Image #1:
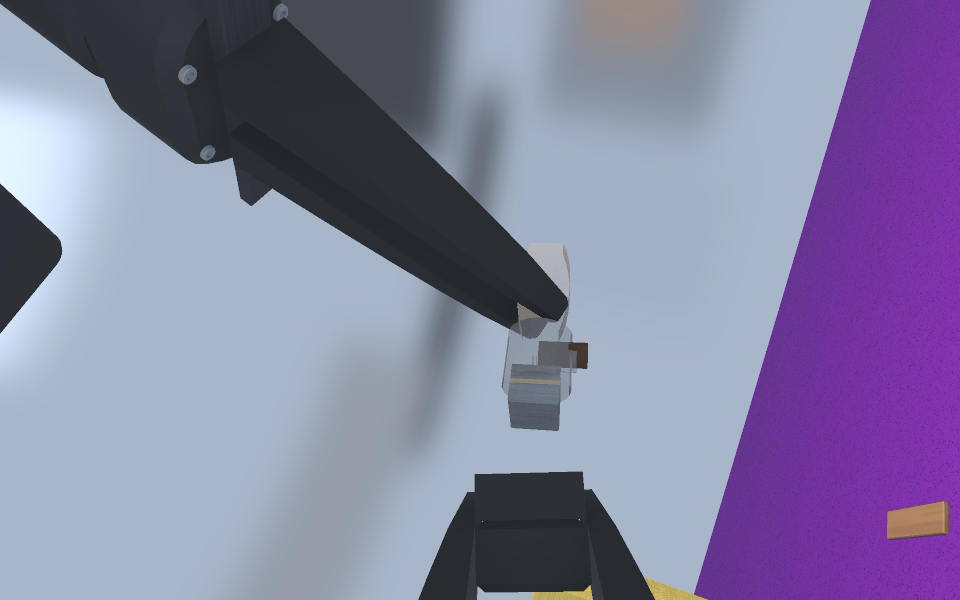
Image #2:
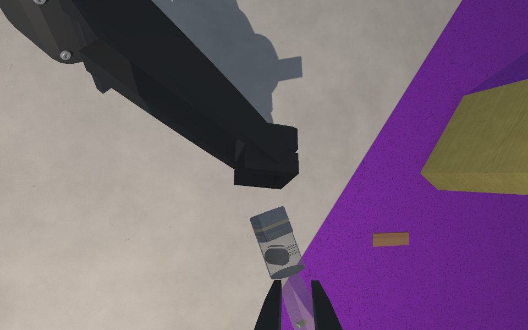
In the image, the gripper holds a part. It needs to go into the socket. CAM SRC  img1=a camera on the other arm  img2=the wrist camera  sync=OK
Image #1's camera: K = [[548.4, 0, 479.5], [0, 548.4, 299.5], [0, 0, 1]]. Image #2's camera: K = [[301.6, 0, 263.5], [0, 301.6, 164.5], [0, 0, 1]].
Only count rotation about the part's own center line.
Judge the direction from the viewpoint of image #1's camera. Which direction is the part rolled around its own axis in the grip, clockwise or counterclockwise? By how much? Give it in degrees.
counterclockwise, 26.4 degrees

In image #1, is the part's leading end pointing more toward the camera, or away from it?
toward

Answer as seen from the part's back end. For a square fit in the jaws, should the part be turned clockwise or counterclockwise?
counterclockwise

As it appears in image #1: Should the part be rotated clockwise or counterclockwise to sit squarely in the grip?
clockwise

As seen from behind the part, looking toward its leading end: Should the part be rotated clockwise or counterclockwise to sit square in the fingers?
counterclockwise
